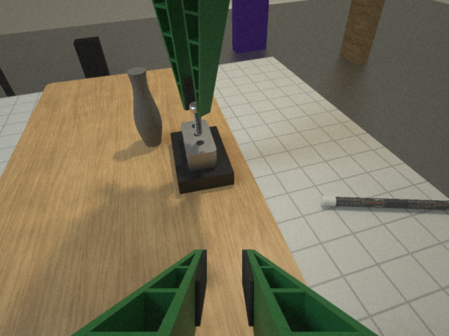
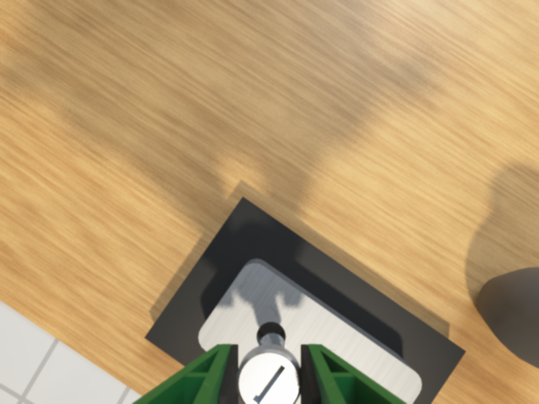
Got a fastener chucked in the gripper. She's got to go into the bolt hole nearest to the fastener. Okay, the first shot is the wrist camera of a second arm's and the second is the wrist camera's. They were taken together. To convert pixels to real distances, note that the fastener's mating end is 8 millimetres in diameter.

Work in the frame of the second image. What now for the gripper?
It's lined up and straight, so guide it straight in.
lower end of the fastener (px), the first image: [198, 133]
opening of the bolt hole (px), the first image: [200, 142]
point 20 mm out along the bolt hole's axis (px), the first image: [198, 127]
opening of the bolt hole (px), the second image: [271, 336]
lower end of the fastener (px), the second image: [272, 345]
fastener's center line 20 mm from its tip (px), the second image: [270, 364]
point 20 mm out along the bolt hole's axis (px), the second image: [271, 352]
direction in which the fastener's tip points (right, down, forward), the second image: [0.03, 0.04, 1.00]
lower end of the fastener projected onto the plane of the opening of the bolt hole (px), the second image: [272, 336]
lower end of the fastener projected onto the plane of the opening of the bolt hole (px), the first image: [199, 142]

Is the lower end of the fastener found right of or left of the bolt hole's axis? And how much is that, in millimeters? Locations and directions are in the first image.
0.3 mm left
